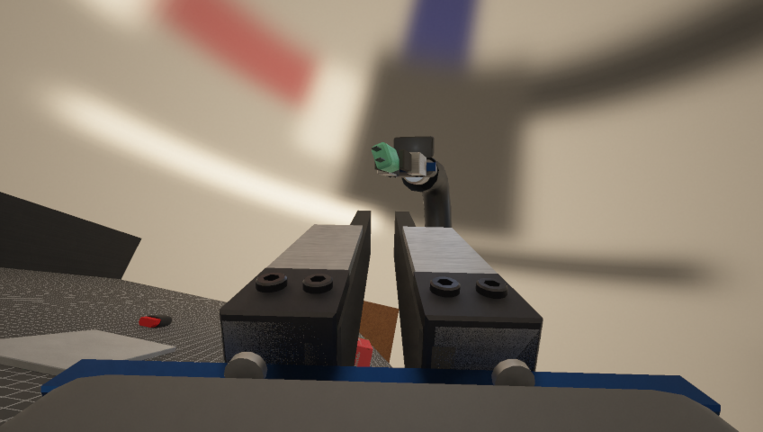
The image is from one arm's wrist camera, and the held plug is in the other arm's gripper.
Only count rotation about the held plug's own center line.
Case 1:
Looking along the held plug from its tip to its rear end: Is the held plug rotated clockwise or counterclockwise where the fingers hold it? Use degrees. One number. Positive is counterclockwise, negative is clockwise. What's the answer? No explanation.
20.2

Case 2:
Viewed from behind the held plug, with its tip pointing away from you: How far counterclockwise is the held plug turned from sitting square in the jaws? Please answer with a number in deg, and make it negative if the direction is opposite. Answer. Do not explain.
-20.2
